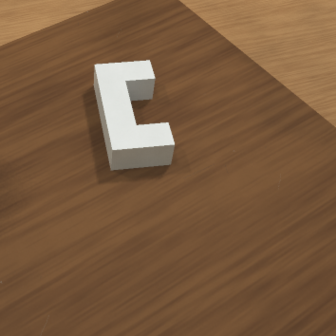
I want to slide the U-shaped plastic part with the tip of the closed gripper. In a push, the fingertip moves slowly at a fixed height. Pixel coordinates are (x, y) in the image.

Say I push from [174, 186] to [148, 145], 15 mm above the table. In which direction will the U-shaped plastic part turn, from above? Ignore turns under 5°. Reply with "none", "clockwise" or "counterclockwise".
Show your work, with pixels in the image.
In the image, it goes mostly up.
The center of mass is at [126, 113].
The push's line passes through the center of mass.
Pushing up, through the center of mass, slides it with almost no turn.
Answer: none
